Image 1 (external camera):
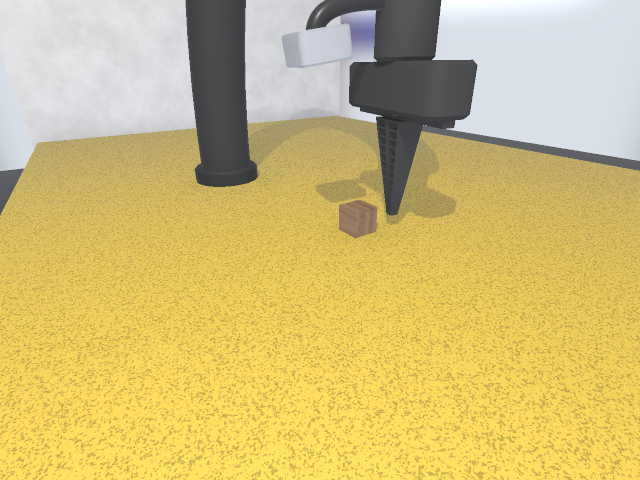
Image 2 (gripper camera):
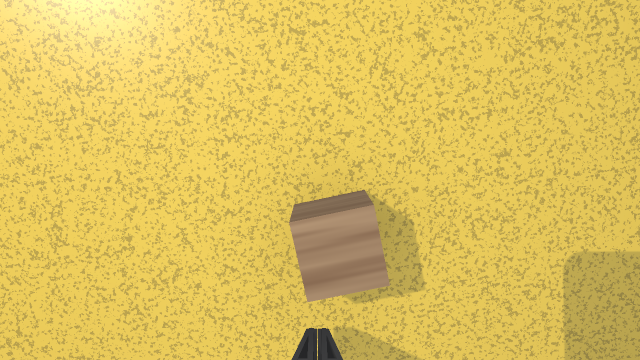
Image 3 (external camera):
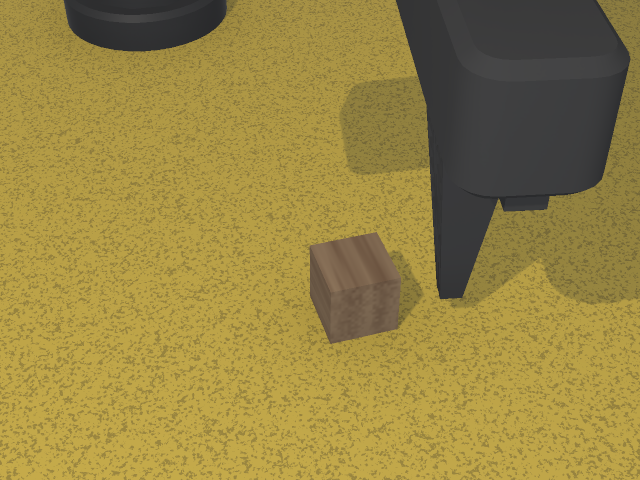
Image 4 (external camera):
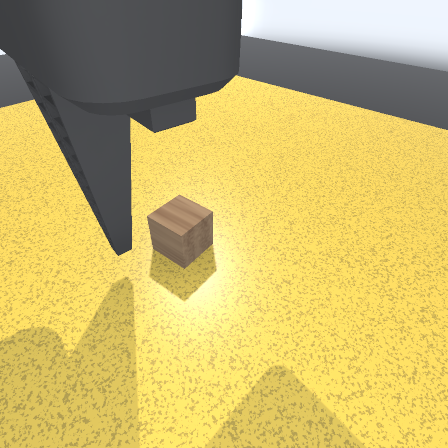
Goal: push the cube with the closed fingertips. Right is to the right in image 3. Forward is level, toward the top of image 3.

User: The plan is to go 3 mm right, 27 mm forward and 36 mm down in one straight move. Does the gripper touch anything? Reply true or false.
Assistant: true
